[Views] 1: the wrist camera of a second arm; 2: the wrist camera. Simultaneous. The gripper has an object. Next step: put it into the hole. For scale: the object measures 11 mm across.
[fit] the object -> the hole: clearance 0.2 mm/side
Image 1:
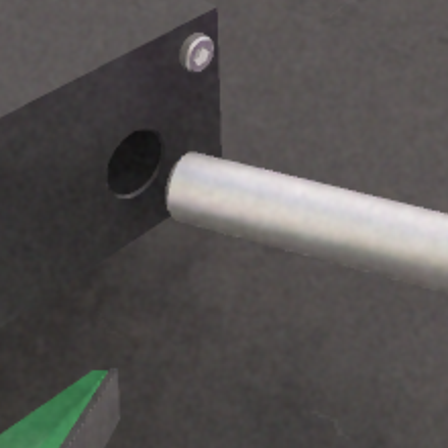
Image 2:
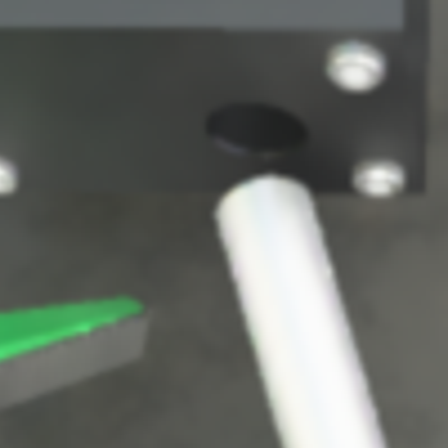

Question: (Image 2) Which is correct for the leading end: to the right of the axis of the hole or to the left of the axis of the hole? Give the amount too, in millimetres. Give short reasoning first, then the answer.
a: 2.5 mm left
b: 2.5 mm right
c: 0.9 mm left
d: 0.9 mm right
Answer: Leading end at [261, 201], hole at [257, 131]
Gap along the axis ≈ 9.0 mm
Pushed straight in, it lands at [264, 130]
Its miss has a component of 7.4 px right
Scale that way ≈ 8.58 px/mm
Offset = 7.4 / 8.58 = 0.9 mm
Answer: d

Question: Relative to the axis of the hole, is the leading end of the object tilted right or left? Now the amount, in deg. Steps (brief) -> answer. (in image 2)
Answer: Leading end at [261, 201]
20 mm back along its center line: [305, 351]
If it were straight, that would be at [253, 362]
The difference has a component of 51.1 px right
At about 8.79 px/mm, that's 51.1 / 8.79 = 5.8 mm
Its rear end leans asin(5.8 / 20) = 17° that way, so its leading end points left
Answer: 17 deg left

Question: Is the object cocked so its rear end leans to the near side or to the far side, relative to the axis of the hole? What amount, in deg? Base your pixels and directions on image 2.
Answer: 7 deg to the near side
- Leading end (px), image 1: [179, 185]
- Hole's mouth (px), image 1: [136, 163]
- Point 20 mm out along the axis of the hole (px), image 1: [226, 221]
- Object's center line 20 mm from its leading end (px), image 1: [297, 215]
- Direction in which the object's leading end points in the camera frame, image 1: [-0.92, -0.25, 0.29]
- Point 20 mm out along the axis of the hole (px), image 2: [249, 290]
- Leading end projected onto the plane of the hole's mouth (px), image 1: [140, 160]

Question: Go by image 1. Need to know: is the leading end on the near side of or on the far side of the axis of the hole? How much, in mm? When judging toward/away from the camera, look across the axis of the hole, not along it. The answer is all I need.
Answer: 0.4 mm to the far side

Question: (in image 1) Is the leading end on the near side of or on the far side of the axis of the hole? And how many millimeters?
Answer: 0.4 mm to the far side

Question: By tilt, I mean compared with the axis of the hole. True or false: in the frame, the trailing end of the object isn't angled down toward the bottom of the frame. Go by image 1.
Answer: True
